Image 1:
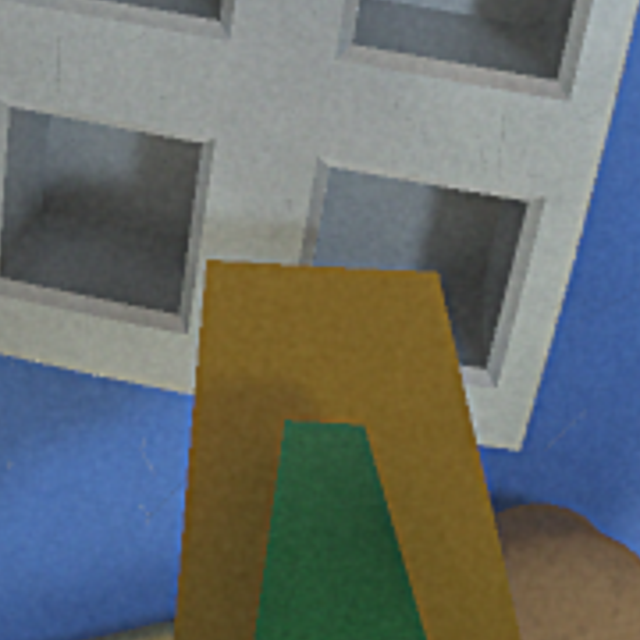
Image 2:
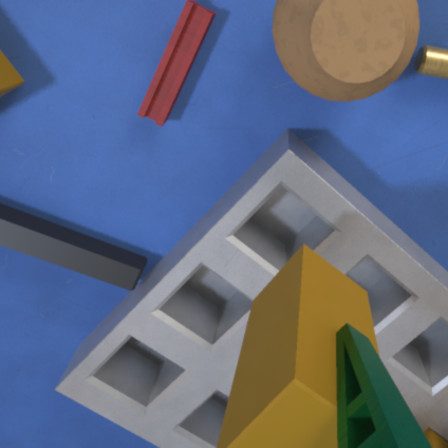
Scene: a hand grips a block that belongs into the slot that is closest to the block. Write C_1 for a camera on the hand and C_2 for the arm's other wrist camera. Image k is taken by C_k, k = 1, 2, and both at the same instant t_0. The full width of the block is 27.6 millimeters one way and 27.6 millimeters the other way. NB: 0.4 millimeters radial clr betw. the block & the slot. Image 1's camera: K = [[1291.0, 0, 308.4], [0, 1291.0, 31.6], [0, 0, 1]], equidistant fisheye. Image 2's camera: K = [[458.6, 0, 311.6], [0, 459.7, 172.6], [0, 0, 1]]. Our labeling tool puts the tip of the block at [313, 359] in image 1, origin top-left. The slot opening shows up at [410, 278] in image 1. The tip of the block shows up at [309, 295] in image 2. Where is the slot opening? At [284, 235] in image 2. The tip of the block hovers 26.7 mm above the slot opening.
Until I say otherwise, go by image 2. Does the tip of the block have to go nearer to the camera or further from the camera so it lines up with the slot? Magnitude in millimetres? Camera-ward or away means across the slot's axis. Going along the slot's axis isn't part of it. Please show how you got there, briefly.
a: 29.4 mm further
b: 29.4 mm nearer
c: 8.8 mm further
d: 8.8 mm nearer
Image 2: tip at [309, 295], slot at [284, 235]
Image 1: tip at [313, 359], slot at [410, 278]
Let g be the gap along the axis, d the offset away from image 2's camera, and s the offset to the right in image 2
s ≈ 7.9 mm
In image 2 it looks 20.4 mm out along the axis: 0.49 g + 0.87 d - 0.04 s = 20.4
In image 1 it looks 10.6 mm out along the axis: 0.47 g - 0.7 d + 0.53 s = 10.6
Solving: g = 26.7 mm, d = 8.8 mm
Answer: d

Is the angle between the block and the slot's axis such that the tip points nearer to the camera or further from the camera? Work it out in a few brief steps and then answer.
If it were straight, the block would be seen about 37° from end-on
It's seen about 31° from end-on
Its back end leans 37 - 31 = 6° nearer to the camera, so its tip points further from the camera
Answer: Further

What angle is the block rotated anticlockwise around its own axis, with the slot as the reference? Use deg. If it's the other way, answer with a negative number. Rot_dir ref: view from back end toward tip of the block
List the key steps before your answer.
Across its tip, its midline runs from [279, 272] to [339, 316]
Matched to the slot, that would run from [281, 270] to [337, 318]
So it's rolled about 4° anticlockwise
Answer: 4

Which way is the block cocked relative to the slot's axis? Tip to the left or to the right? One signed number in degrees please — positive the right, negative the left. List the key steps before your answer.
Tip at [309, 295]
50 mm back along its center line: [306, 408]
If it were straight, that would be at [322, 423]
The difference has a component of 15.2 px to the left
At about 4.19 px/mm, that's 15.2 / 4.19 = 3.6 mm
Its back end leans asin(3.6 / 50) = 4° that way, so its tip points to the right
Answer: 4
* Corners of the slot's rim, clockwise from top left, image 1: [329, 172], [529, 207], [486, 376], [297, 344]
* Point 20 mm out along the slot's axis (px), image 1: [407, 351]
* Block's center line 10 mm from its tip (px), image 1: [315, 406]
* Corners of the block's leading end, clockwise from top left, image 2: [304, 245], [364, 290], [314, 341], [255, 299]
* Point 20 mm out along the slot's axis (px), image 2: [284, 263]
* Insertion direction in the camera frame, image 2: [-0.07, -0.37, 0.93]
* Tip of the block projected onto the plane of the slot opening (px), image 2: [305, 253]
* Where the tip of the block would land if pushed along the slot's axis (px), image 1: [329, 261]

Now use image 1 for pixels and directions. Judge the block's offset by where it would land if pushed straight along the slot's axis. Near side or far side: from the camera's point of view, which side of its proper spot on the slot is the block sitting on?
Near side

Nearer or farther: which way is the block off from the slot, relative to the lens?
Nearer
